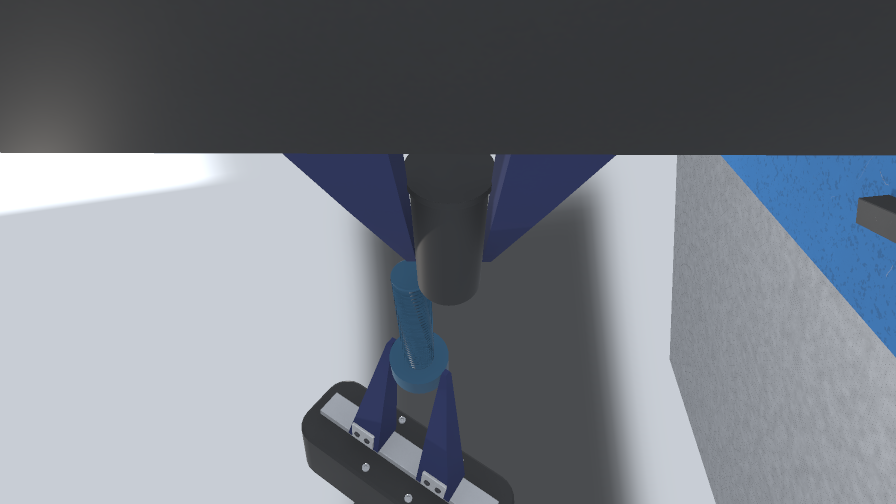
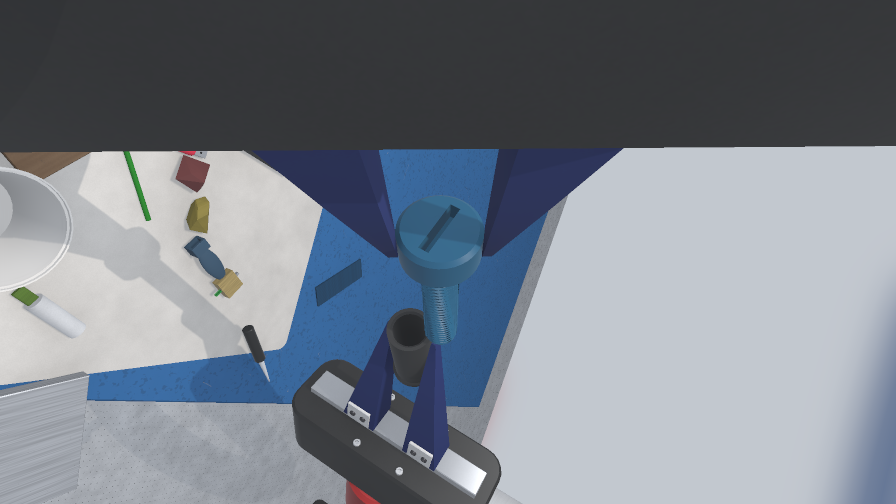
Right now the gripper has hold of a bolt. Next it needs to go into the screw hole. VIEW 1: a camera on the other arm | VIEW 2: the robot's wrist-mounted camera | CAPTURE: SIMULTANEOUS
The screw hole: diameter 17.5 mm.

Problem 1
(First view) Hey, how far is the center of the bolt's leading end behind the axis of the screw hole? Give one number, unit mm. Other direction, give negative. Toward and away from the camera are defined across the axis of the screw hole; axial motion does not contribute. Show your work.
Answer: The first view: tip at (410, 274), screw hole at (448, 278)
The second view: tip at (440, 330), screw hole at (409, 329)
Let g be the gap along the axis, d the offset away from the first view's camera, and s the offset to the right in the first view
s ≈ -14.7 mm
In the first view it looks -1.6 mm out along the axis: 0.55 g - 0.83 d - 0.06 s = -1.6
In the second view it looks -3.1 mm out along the axis: 0.39 g + 0.65 d + 0.66 s = -3.1
Solving: g = 5.7 mm, d = 6.8 mm
Answer: 6.8
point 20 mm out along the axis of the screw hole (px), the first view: (448, 305)
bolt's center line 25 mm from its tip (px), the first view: (413, 306)
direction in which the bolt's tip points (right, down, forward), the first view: [0.00, -0.59, -0.80]
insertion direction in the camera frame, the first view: [0.00, -0.59, -0.80]
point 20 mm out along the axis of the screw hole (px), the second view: (407, 312)
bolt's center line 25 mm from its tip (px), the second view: (440, 308)
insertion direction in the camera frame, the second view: [-0.01, 0.52, 0.85]
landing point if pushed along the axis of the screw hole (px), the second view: (440, 334)
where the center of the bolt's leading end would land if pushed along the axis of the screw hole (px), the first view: (409, 266)

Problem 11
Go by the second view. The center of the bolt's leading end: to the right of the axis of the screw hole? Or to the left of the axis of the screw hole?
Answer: right

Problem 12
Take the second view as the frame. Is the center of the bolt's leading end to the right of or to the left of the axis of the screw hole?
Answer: right
